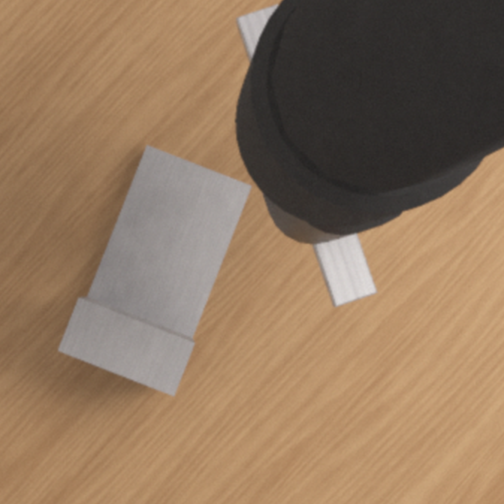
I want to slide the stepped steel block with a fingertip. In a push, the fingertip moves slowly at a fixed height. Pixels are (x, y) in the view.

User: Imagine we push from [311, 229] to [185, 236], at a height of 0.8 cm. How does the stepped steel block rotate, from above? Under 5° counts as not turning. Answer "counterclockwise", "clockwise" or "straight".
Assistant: counterclockwise
